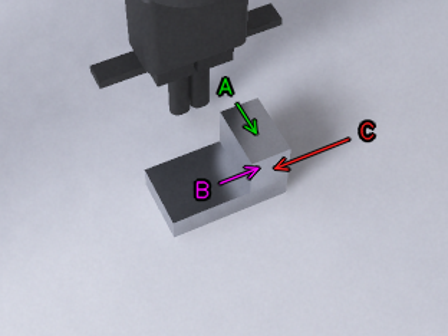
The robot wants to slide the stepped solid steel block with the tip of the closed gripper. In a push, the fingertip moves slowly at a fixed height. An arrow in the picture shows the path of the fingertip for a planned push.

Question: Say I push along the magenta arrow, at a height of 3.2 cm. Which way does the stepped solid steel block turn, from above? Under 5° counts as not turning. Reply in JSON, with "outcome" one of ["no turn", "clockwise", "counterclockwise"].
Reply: {"outcome": "counterclockwise"}

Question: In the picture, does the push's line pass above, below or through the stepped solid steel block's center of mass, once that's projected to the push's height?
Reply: Below it

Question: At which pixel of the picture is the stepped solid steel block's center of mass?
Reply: [230, 167]

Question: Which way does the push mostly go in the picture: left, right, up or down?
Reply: right

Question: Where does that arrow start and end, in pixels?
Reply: From [220, 183] to [257, 168]
